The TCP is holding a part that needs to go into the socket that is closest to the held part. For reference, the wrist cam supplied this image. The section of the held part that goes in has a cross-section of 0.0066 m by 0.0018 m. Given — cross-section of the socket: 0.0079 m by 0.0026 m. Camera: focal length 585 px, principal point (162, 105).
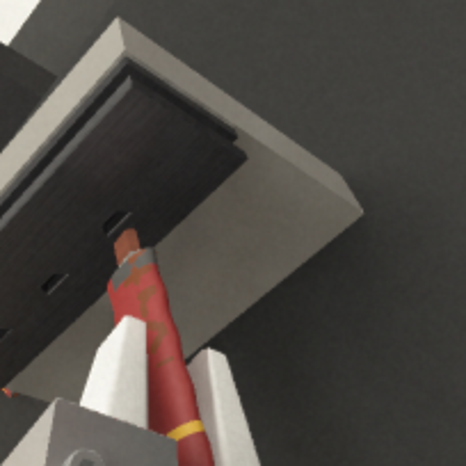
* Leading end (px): (123, 237)
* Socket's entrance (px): (114, 222)
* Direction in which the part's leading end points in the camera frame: [-0.24, -0.64, 0.73]
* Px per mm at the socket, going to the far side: 3.3
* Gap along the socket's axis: 8 mm
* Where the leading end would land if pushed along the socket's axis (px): (119, 209)
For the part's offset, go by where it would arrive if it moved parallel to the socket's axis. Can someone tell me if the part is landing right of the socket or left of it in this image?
It's landing right of it.
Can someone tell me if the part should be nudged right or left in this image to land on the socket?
It should be nudged left.
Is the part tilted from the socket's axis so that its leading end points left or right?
Left
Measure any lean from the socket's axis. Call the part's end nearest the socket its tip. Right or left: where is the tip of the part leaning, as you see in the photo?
left
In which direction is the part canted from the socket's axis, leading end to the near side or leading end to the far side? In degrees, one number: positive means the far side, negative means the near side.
-8
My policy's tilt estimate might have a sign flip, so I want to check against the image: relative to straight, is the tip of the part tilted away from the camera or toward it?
The tip is tilted toward the camera.
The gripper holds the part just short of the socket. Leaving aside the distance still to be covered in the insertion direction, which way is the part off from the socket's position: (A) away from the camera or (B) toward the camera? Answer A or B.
B
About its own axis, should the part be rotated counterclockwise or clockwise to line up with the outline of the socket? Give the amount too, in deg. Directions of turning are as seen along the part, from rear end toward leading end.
Clockwise, 10 degrees
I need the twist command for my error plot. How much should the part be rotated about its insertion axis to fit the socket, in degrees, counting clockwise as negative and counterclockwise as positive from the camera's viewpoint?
-10°
